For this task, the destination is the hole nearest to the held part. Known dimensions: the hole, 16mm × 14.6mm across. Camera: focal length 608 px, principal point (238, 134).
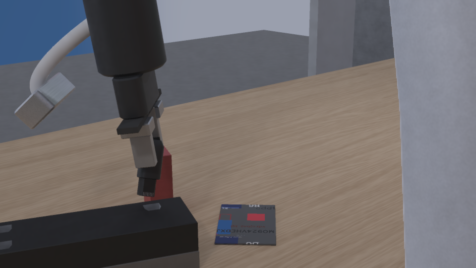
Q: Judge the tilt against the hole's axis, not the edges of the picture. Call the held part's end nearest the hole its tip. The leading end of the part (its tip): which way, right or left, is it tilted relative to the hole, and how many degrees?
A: Left, 10°
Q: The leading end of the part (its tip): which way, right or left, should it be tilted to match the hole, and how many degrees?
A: Right, 10°
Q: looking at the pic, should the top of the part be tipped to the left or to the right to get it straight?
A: left
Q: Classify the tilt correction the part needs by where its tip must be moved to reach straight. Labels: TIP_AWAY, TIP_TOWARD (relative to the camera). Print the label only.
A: TIP_AWAY
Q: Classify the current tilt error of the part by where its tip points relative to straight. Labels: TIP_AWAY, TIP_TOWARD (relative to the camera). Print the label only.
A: TIP_TOWARD
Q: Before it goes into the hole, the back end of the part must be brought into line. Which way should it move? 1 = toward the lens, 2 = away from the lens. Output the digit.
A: 1
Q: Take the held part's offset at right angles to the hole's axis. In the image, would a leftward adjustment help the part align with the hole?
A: No
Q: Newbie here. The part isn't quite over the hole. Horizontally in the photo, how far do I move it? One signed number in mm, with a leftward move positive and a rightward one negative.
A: -5.3 mm
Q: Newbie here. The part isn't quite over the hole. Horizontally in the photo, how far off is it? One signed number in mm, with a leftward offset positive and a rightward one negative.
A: +5.3 mm
